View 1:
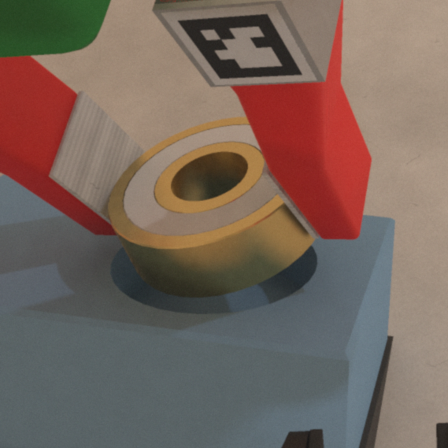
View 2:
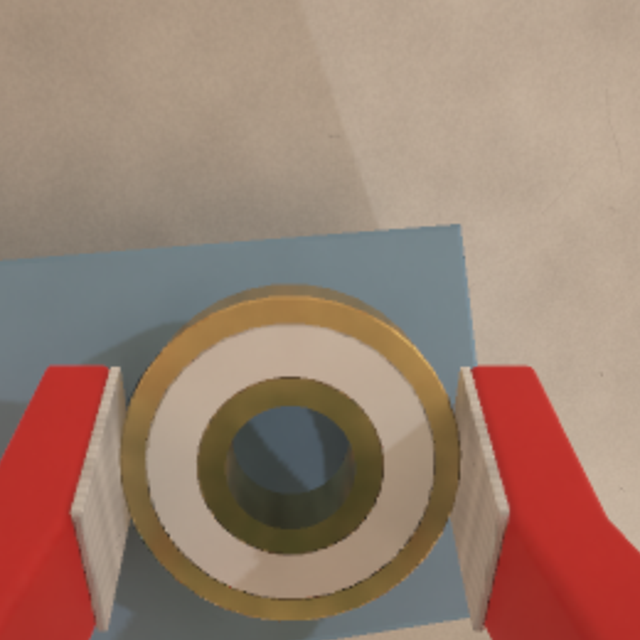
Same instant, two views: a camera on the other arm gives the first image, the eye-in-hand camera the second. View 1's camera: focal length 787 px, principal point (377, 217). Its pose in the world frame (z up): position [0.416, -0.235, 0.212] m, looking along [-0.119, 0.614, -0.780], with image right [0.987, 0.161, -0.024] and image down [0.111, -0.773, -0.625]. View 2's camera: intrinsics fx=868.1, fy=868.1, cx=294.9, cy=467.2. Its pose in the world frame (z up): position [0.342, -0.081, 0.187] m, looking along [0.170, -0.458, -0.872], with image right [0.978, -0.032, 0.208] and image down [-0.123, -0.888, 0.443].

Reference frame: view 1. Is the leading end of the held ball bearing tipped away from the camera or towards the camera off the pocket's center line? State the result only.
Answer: Away

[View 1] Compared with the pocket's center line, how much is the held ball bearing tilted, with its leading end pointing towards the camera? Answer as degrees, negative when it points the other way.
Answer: -12

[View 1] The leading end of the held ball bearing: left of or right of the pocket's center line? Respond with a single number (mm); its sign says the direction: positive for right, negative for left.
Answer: 3

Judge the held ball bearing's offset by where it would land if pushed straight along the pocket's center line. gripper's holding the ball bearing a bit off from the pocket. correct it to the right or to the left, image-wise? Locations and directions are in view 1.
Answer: to the left

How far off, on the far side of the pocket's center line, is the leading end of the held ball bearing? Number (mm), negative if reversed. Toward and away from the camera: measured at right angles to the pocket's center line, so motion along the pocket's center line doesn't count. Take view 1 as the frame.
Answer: 1

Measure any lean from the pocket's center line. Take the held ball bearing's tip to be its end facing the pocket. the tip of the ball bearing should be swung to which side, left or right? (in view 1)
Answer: left

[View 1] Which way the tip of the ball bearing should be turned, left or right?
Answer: It should be turned to the left.

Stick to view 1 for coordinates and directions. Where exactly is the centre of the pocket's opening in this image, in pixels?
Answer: (216, 260)

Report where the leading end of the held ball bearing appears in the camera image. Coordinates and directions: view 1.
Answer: (229, 224)

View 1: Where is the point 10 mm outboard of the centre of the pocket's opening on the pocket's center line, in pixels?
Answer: (214, 219)

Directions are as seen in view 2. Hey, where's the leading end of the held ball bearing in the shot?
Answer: (290, 439)

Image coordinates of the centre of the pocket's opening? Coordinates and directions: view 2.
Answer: (267, 457)

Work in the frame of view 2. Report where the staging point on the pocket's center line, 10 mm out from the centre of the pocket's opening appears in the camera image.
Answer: (276, 457)

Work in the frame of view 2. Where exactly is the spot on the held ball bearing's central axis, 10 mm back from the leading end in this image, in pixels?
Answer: (290, 460)

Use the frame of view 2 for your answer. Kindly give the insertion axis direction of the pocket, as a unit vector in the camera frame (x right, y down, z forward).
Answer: [-0.17, 0.00, 0.99]

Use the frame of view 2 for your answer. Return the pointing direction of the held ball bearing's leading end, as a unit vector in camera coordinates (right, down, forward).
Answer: [-0.01, -0.31, 0.95]

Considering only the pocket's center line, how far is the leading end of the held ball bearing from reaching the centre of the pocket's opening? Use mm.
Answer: 8 mm

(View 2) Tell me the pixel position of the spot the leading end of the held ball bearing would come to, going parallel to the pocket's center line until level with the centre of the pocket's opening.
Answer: (281, 441)

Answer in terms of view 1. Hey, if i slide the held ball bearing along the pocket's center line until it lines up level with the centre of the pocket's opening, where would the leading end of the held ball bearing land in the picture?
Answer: (230, 256)
